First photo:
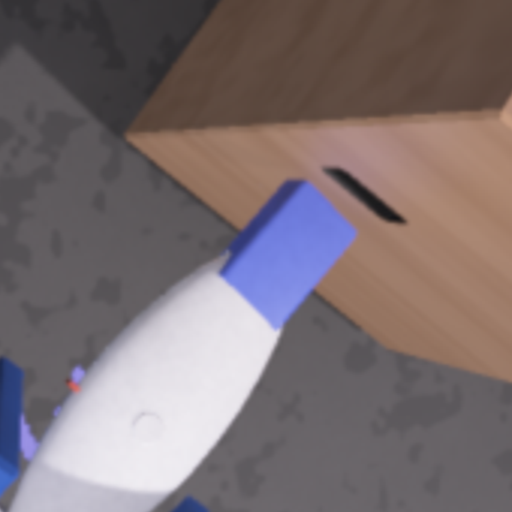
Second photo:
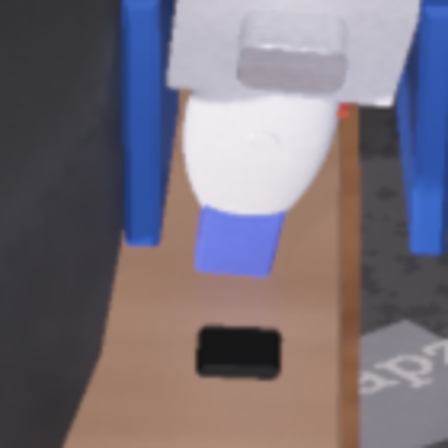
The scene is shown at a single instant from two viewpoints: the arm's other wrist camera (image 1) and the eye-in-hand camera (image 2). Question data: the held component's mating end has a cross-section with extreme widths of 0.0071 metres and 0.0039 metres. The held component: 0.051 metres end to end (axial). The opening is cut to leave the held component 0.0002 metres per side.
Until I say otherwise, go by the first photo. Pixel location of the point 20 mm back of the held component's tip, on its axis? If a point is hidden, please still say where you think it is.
[174, 379]

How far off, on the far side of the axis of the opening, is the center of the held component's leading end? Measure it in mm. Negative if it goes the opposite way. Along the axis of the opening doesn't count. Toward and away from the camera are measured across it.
+8.0

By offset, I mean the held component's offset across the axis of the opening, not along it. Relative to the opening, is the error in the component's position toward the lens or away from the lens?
Away from the lens

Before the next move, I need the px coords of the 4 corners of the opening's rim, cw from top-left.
[317, 167], [343, 167], [412, 225], [384, 222]

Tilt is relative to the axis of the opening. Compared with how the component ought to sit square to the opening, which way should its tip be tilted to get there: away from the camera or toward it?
Toward it

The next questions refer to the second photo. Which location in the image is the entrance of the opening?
[238, 352]

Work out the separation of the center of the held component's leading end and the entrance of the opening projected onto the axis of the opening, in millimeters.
0.5 mm

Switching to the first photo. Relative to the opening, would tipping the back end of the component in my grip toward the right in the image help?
Yes

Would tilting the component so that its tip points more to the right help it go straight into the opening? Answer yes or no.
no

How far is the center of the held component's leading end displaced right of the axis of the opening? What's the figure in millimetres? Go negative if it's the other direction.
-2.4

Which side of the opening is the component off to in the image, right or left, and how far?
Left, 2.4 mm

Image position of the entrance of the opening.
[364, 195]

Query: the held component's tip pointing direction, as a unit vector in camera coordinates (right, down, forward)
[0.67, -0.71, 0.21]

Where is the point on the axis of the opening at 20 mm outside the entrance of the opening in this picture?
[226, 401]

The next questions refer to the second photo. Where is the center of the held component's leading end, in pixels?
[233, 254]

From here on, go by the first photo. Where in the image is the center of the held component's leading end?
[322, 205]

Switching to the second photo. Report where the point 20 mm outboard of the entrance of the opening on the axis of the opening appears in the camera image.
[236, 242]

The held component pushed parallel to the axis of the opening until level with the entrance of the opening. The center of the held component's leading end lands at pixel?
[233, 256]

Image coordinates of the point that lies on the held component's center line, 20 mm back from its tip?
[256, 140]

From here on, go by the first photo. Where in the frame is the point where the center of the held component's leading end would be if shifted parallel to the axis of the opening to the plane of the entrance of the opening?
[325, 200]

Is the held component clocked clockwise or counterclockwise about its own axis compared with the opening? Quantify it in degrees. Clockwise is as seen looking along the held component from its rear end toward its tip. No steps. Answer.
counterclockwise, 1 deg

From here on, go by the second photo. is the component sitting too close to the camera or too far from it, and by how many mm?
too far from the camera, 8.3 mm

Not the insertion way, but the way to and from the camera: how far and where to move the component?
8.3 mm closer to the camera
